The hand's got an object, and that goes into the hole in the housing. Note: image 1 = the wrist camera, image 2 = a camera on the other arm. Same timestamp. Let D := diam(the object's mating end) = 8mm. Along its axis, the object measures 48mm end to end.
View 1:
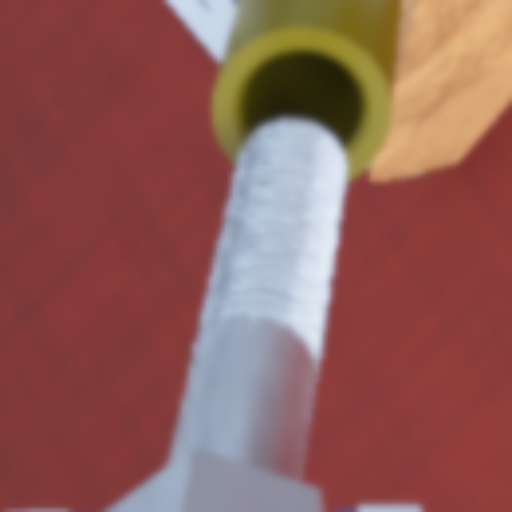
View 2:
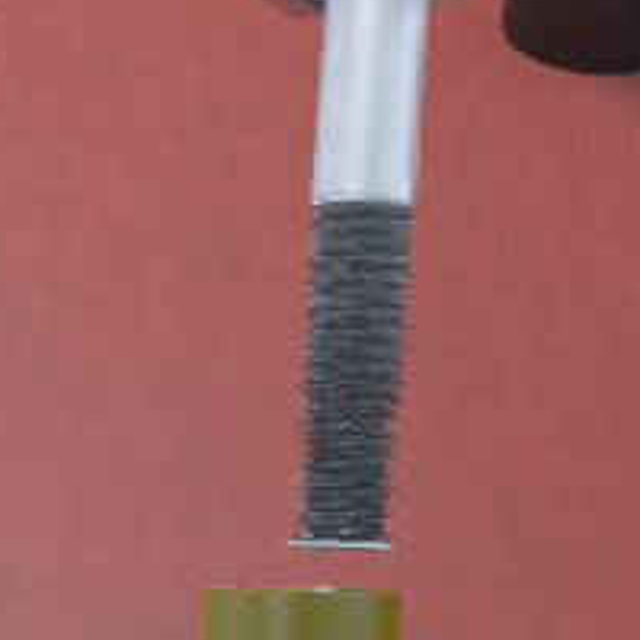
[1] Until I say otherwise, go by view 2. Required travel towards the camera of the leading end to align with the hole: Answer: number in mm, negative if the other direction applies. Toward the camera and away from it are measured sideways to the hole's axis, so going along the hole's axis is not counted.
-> 2
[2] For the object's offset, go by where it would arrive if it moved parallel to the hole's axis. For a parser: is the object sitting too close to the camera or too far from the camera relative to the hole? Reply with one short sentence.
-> It is too far from the camera.
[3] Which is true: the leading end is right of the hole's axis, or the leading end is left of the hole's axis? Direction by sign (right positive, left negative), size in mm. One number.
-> 2
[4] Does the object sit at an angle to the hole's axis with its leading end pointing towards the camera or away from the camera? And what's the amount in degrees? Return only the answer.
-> 0 degrees
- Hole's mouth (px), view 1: (301, 110)
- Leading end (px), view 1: (292, 165)
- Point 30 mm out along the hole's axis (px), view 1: (258, 362)
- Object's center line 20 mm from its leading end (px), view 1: (261, 331)
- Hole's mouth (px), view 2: (304, 589)
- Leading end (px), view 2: (341, 549)
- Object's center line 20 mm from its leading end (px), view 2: (360, 263)
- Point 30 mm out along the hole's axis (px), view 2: (333, 158)
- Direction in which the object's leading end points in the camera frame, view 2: [-0.04, 0.97, -0.25]
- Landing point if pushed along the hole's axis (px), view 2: (339, 589)
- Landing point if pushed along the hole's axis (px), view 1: (296, 146)
